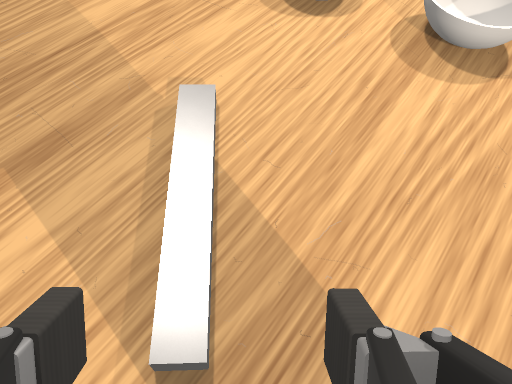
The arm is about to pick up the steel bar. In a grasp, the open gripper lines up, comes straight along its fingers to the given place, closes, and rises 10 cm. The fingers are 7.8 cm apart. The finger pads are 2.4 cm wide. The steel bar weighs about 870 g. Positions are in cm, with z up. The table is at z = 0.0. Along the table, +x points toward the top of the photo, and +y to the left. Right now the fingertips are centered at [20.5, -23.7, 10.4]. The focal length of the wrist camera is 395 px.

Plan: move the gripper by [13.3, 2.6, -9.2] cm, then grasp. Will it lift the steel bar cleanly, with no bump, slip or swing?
Yes

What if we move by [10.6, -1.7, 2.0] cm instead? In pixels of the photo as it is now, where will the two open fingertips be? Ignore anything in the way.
[170, 66] and [346, 71]

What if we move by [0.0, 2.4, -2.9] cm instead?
[45, 347] and [250, 347]

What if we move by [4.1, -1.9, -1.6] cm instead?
[169, 237] and [353, 239]

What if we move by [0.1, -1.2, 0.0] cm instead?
[123, 323] and [360, 323]

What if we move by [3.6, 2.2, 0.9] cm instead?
[41, 213] and [260, 216]

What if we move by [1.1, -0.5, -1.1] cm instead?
[115, 304] and [329, 305]
